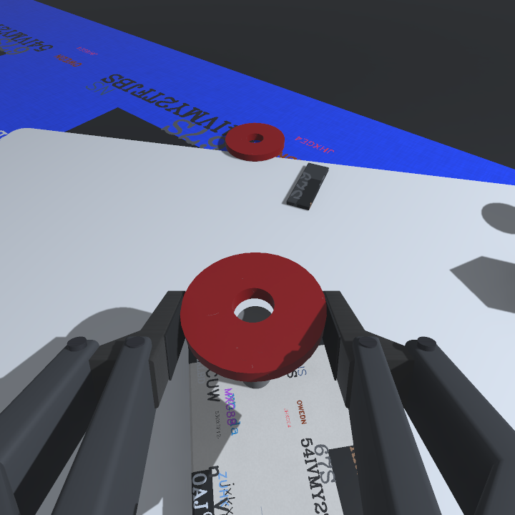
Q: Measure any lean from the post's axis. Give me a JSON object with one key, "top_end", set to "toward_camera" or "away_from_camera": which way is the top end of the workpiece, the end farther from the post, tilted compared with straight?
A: {"top_end": "away_from_camera"}
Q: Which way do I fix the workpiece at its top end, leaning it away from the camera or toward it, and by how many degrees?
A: Toward the camera, 3°
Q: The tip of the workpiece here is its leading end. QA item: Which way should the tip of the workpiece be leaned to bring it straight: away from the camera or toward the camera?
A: The tip should be leaned 3° away from the camera.
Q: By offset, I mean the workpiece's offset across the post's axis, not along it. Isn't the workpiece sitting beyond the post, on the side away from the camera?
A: Yes
